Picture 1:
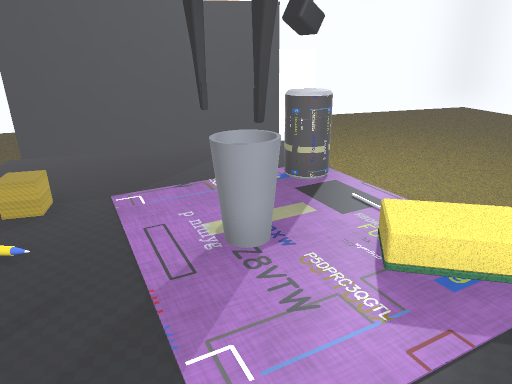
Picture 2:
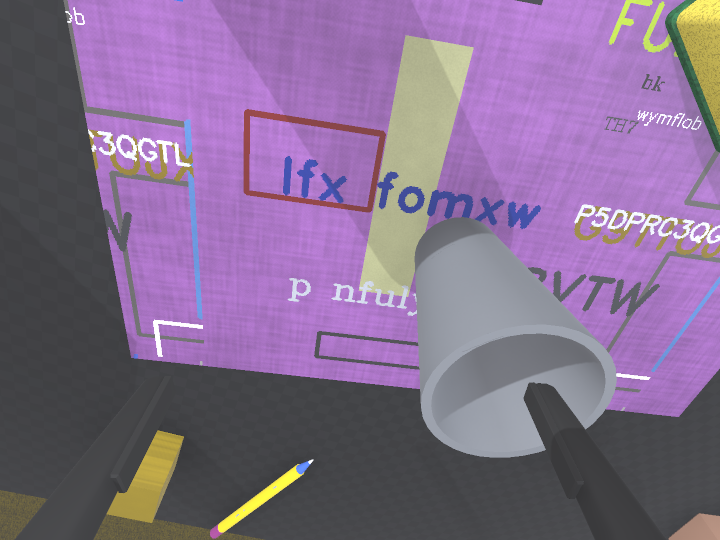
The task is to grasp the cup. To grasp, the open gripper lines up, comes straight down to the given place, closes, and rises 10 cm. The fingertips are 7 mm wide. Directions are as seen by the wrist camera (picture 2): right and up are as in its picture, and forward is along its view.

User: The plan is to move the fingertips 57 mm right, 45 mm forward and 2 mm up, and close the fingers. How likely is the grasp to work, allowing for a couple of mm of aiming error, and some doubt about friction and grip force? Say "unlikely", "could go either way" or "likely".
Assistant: likely
